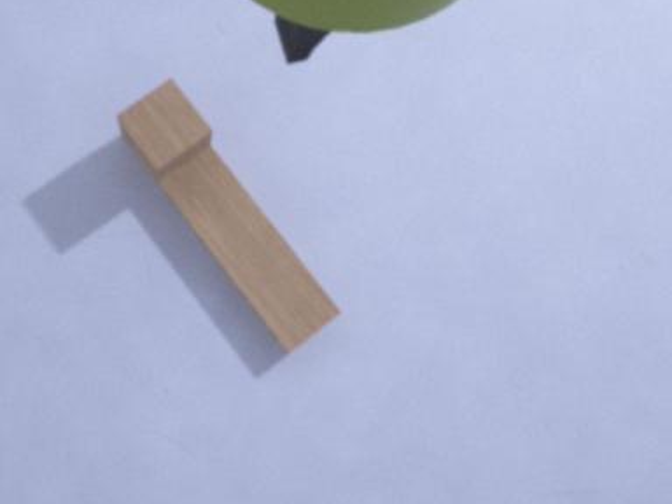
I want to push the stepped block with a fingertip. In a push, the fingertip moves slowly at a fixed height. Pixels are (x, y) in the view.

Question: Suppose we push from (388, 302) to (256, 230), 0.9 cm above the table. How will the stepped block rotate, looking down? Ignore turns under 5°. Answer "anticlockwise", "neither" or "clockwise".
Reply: clockwise
